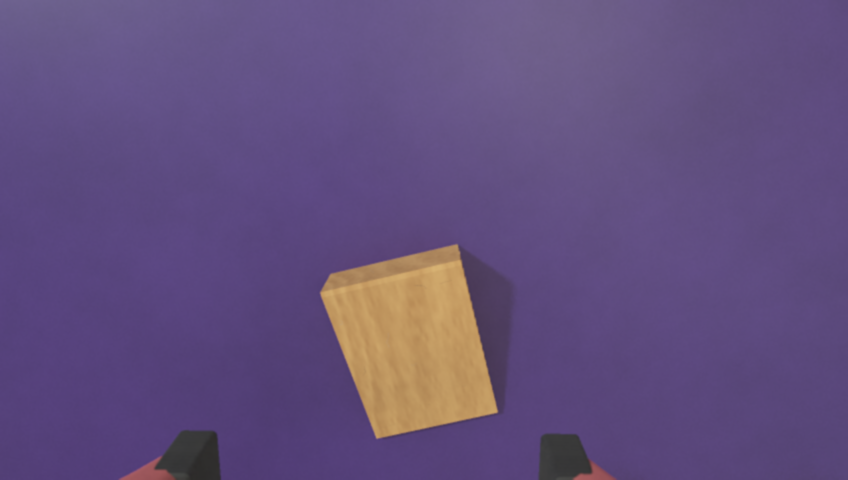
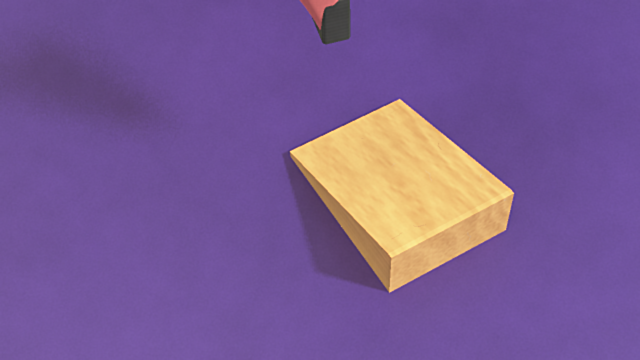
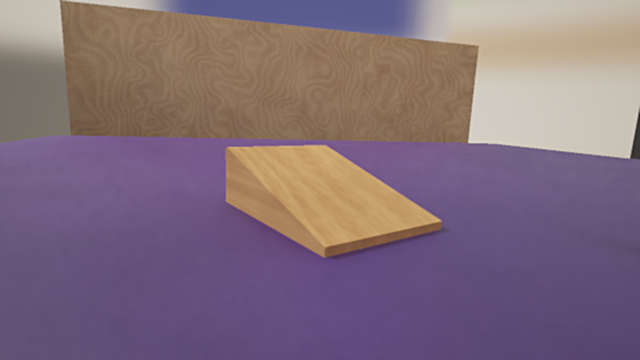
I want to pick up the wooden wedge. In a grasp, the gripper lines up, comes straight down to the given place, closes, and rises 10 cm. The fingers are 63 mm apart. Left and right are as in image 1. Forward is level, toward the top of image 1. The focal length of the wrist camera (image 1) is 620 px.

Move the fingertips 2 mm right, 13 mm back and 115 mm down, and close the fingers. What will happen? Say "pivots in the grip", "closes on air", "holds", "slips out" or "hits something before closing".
holds

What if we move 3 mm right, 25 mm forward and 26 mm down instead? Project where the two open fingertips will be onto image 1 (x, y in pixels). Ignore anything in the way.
(263, 304) and (536, 306)

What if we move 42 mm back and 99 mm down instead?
(317, 412) and (488, 414)

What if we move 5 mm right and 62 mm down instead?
(307, 346) and (521, 348)

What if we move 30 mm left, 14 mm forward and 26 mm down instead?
(127, 351) and (394, 353)
